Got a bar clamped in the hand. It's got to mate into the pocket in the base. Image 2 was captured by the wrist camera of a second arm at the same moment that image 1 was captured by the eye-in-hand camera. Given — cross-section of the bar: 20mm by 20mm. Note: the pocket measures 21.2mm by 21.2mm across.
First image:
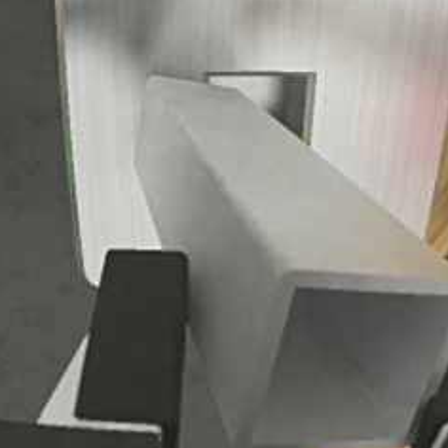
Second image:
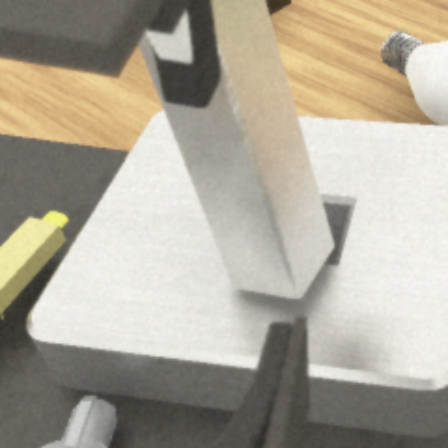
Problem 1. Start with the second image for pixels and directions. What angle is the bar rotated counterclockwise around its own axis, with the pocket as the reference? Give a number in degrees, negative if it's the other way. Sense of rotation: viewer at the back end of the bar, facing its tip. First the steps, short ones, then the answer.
Across its tip, its midline runs from (250, 259) to (319, 270)
Matched to the pocket, that would run from (246, 265) to (321, 264)
So it's rolled about 12° clockwise
Answer: -12

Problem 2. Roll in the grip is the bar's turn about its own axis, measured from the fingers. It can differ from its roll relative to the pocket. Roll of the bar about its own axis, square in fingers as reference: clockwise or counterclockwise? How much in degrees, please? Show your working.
Across its tip, its midline runs from (250, 259) to (319, 270)
Square in the fingers, that would run from (247, 264) to (321, 265)
So it's rolled about 10° clockwise
Answer: Clockwise, 10°

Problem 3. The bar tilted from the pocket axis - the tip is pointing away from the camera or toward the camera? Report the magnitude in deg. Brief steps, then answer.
If it were straight, the bar would be seen about 41° from end-on
It's seen about 51° from end-on
Its back end leans 51 - 41 = 10° away from the camera, so its tip points toward the camera
Answer: Toward, 10°

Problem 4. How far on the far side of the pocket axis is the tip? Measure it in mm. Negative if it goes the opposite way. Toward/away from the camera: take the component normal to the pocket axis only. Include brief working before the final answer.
The second image: tip at (283, 264), pocket at (303, 226)
The first image: tip at (186, 127), pocket at (257, 124)
Let g be the gap along the axis, d the offset away from the second image's camera, and s the offset to the right in the second image
s ≈ -6.8 mm
In the second image it looks -8.5 mm out along the axis: 0.69 g + 0.73 d + 0.02 s = -8.5
In the first image it looks -14.2 mm across the axis (right is positive): 1.0 d + 0.02 s = -14.2
Solving: g = 2.8 mm, d = -14.1 mm
Answer: -14.1

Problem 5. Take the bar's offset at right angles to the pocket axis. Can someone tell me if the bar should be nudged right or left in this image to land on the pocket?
It should be nudged right.

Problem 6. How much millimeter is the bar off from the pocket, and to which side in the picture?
6.8 mm to the left
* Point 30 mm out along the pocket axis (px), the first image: (283, 191)
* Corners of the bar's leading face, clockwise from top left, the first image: (148, 74), (241, 89), (222, 177), (131, 166)
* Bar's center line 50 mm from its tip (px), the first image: (249, 217)
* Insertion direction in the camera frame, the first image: [-0.12, -0.49, 0.87]
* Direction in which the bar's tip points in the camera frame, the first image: [-0.25, -0.34, 0.91]
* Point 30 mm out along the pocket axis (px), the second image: (288, 141)
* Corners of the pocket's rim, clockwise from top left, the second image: (275, 194), (350, 200), (333, 260), (253, 252)
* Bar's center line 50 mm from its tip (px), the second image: (226, 91)
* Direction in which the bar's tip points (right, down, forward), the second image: [0.19, 0.83, 0.52]
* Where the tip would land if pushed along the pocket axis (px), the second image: (285, 271)
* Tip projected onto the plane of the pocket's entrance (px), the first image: (185, 122)
